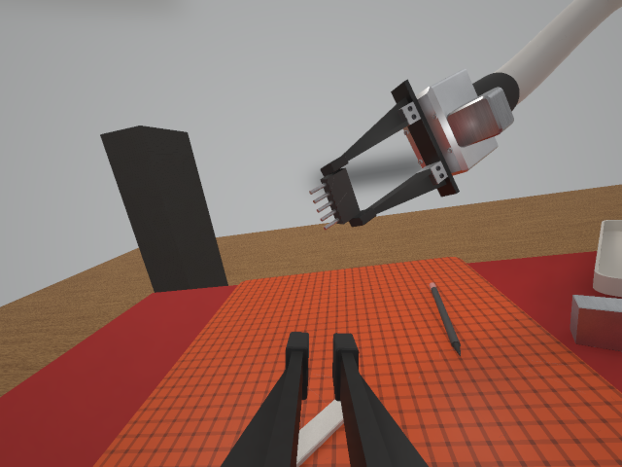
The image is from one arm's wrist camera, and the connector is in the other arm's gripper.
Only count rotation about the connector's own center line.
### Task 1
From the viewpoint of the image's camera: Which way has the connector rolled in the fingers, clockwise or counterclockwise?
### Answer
clockwise
